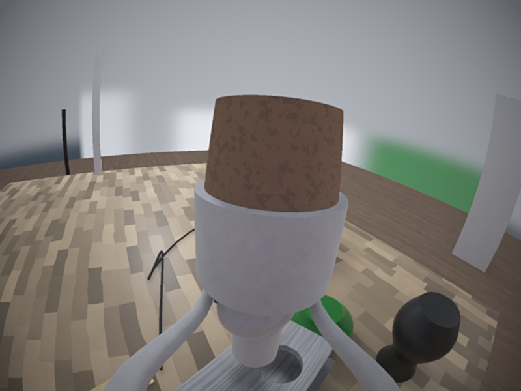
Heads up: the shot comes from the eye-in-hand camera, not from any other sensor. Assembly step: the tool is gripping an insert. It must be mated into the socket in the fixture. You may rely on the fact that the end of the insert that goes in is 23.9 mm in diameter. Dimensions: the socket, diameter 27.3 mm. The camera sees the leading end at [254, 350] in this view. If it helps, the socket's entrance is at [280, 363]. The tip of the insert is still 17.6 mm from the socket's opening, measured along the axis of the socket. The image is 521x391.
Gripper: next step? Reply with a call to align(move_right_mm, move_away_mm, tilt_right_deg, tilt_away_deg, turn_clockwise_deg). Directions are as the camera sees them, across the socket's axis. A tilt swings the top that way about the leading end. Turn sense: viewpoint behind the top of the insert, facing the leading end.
align(16.3, 5.8, 3, -4, 0)
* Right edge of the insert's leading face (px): [275, 355]
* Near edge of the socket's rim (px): [275, 382]
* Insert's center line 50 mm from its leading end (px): [262, 278]
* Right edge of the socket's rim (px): [303, 367]
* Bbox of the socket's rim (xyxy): [257, 345, 303, 382]
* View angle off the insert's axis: 36 degrees
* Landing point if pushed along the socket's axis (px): [251, 364]
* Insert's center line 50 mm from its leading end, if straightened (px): [266, 285]
